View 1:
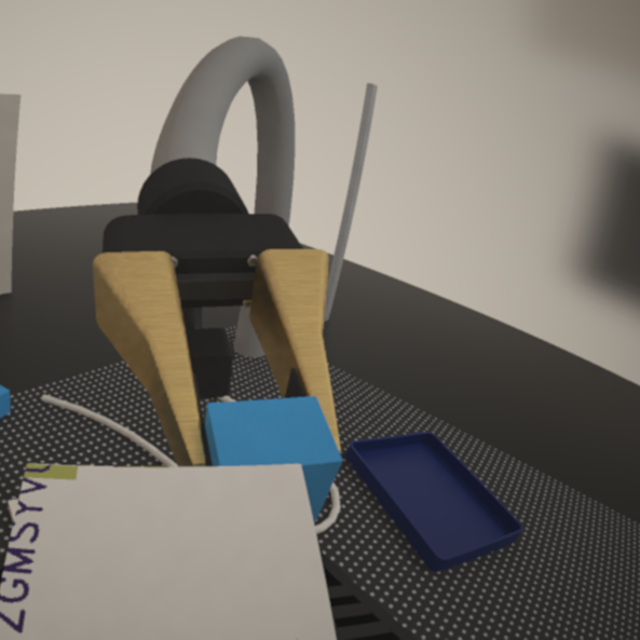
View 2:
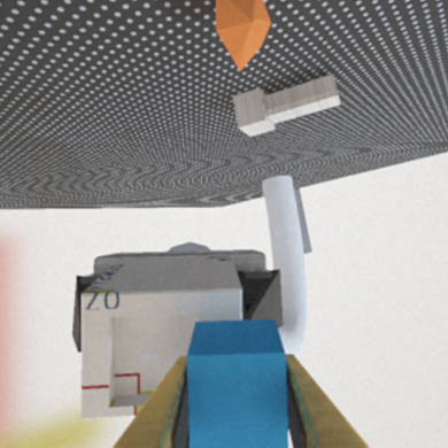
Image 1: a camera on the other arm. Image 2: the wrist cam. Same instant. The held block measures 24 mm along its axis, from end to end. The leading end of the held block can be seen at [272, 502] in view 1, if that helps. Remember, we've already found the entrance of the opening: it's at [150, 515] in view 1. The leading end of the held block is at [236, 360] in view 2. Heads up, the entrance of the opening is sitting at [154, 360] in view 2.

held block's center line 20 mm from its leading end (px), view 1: [257, 446]
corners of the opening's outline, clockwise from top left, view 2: [109, 317], [198, 314], [198, 402], [109, 407]
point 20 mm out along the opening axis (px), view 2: [144, 395]

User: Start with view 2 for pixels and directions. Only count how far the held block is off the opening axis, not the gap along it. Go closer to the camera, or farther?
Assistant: Farther.

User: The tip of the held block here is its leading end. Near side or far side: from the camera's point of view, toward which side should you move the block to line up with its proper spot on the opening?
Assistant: Far side
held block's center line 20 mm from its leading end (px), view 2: [237, 396]
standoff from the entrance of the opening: 3.0 mm

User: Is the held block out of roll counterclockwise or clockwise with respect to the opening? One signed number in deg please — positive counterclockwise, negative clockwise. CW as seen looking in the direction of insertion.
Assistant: 1

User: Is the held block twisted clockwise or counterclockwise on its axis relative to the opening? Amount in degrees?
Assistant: counterclockwise, 1°
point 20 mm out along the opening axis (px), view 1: [152, 455]
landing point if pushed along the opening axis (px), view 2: [235, 356]
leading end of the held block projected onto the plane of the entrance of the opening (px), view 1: [274, 512]

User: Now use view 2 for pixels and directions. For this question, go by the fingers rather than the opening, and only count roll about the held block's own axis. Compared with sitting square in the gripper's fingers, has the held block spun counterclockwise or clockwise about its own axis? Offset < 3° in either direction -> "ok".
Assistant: ok

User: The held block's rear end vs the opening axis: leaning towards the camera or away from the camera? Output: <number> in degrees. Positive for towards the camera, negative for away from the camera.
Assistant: 0

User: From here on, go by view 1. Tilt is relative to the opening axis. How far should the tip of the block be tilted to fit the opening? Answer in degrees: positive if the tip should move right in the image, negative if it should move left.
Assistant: -5°

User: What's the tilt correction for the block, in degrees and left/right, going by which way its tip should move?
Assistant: 5° left
